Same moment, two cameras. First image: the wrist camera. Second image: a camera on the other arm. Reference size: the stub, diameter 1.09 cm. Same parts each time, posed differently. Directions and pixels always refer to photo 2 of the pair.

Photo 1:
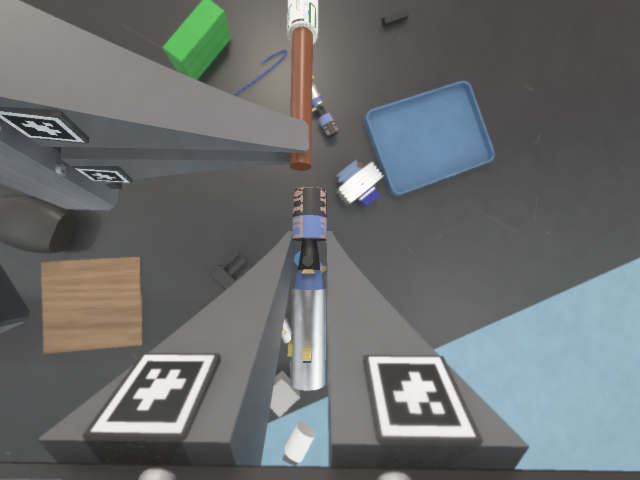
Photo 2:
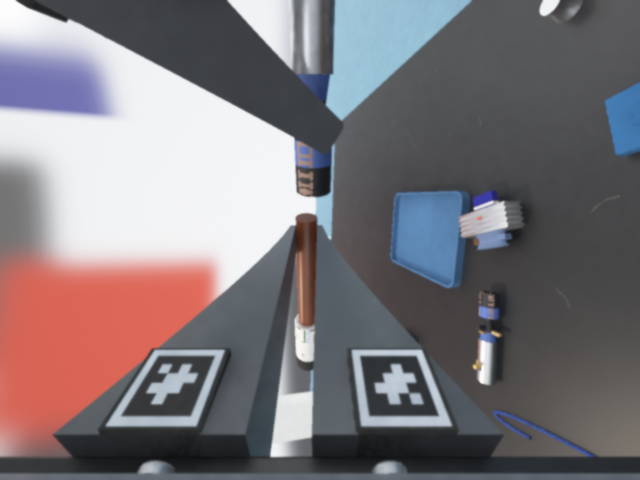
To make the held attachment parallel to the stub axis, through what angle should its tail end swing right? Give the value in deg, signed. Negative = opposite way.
+1
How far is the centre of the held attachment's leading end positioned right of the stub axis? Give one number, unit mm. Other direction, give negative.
+3.6
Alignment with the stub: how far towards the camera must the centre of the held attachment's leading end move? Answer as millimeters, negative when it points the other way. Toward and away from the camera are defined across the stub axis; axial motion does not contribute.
+5.8

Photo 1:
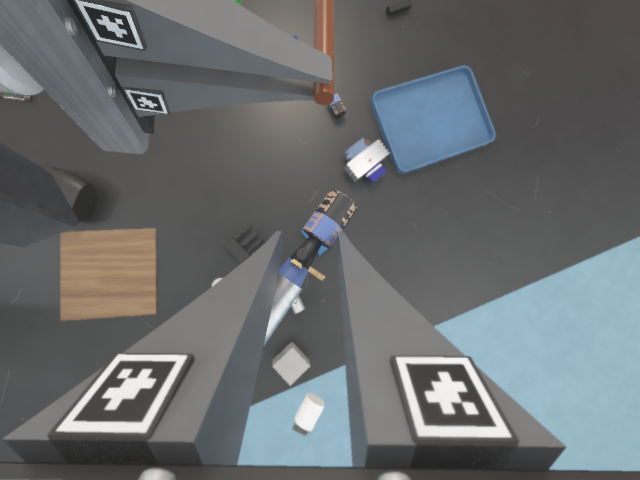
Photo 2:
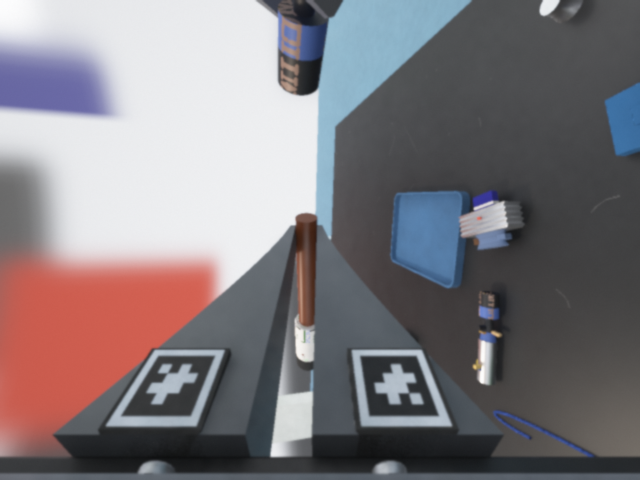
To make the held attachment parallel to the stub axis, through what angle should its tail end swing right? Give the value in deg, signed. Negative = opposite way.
-6
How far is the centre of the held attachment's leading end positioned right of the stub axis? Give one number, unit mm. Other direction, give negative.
-2.4
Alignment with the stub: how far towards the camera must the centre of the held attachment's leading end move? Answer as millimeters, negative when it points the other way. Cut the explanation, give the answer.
+9.8
